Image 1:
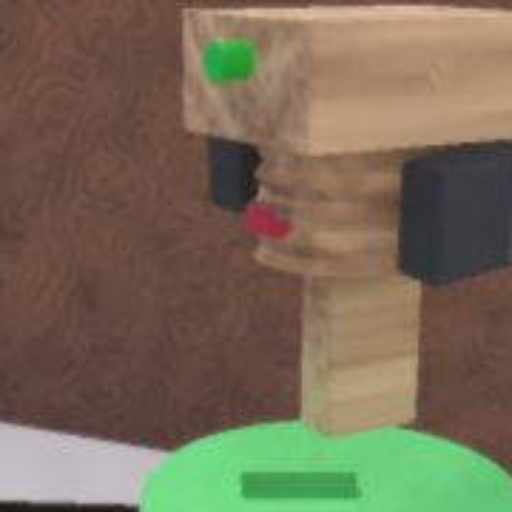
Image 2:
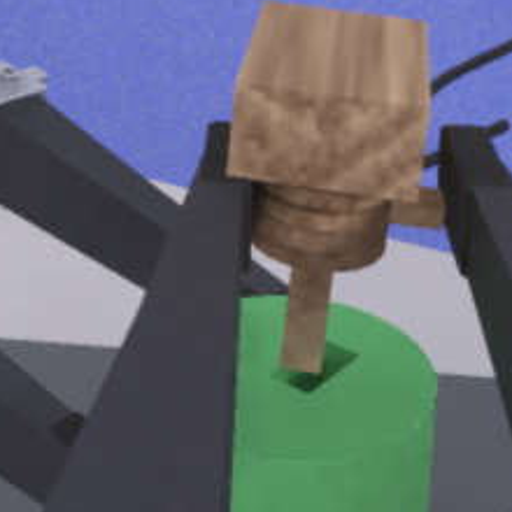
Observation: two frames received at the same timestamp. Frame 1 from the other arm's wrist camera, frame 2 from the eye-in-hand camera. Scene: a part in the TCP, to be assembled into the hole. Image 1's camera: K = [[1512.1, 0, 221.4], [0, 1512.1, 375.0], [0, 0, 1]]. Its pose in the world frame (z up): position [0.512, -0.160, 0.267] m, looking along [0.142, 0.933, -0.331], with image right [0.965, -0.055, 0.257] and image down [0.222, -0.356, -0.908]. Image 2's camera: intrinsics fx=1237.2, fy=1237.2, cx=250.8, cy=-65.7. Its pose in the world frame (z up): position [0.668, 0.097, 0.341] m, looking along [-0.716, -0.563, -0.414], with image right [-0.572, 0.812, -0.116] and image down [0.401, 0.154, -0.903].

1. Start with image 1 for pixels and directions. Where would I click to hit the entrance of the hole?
(300,485)

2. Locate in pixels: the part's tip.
(357,424)

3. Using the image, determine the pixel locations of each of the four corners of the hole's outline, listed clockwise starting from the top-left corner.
(240,472), (356,472), (362,499), (241,499)

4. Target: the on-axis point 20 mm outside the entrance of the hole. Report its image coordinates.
(304,329)

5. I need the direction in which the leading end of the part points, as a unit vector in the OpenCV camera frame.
[-0.01, 0.96, 0.28]

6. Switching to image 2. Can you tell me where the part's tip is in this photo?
(303,347)

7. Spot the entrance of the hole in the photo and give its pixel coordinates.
(315,365)

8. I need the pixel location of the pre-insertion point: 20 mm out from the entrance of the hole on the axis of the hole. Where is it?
(321,248)

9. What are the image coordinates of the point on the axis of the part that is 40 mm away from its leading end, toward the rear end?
(332,103)

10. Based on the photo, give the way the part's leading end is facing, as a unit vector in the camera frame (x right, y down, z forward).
[-0.09, 0.96, 0.27]

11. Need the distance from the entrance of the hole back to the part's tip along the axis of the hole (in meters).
0.0071 m

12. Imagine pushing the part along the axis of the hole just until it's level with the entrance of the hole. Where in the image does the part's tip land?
(301,389)

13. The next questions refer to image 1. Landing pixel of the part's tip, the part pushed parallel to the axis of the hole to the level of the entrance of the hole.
(355,477)

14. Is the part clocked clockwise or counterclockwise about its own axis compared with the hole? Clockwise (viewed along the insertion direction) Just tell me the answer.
Counterclockwise

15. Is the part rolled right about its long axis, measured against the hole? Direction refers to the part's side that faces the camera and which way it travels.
Yes

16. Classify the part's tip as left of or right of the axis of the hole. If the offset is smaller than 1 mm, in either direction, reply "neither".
Right

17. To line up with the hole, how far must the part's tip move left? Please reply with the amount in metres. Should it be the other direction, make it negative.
0.0067

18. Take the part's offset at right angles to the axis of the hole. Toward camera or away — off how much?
2.8 mm away from the camera.

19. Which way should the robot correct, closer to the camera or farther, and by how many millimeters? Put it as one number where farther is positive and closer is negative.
-2.8 mm

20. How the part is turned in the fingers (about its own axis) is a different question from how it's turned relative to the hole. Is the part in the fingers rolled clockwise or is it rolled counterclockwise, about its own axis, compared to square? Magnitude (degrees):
Clockwise, 6°

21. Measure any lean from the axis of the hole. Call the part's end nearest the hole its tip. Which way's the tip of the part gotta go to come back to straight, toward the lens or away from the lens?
Away
